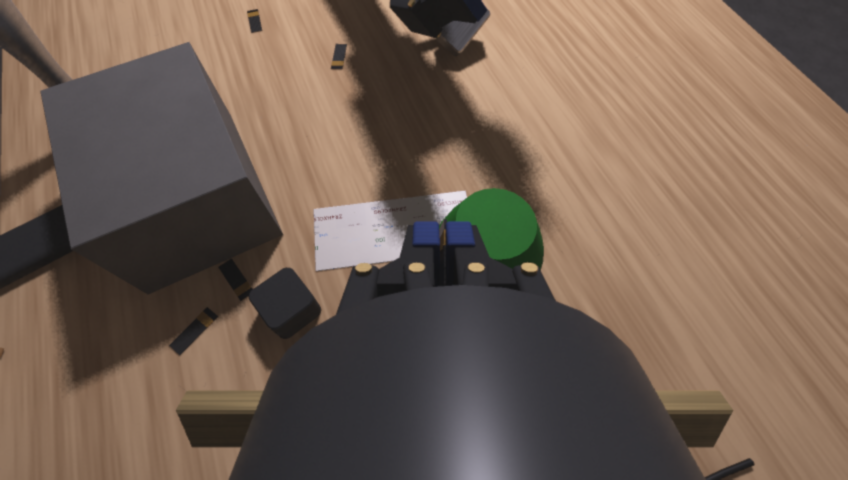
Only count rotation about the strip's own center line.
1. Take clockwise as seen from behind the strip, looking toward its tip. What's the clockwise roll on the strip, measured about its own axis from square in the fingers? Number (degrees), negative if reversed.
9
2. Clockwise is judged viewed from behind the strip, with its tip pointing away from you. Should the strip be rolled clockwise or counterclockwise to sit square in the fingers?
counterclockwise
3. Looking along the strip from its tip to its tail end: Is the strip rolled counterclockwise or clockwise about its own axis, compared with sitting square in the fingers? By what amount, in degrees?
counterclockwise, 9°
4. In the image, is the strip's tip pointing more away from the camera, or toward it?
away
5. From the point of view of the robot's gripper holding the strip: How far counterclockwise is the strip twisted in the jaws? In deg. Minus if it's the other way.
-9
